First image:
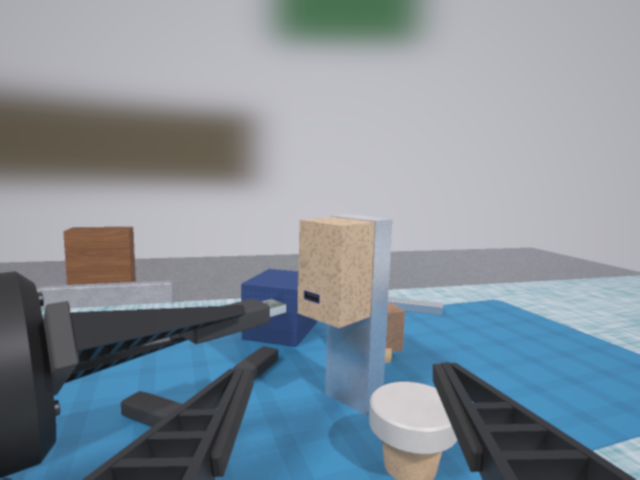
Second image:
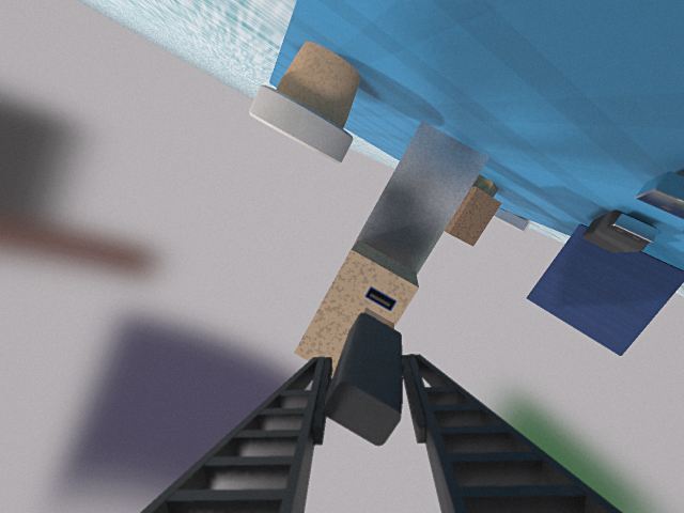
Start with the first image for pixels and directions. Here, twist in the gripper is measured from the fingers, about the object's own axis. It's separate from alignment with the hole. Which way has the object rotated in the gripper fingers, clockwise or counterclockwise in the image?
Clockwise

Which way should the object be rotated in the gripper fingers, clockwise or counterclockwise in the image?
Counterclockwise

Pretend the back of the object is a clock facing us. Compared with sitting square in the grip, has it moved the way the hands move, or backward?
It has moved the way the hands move, 31°.
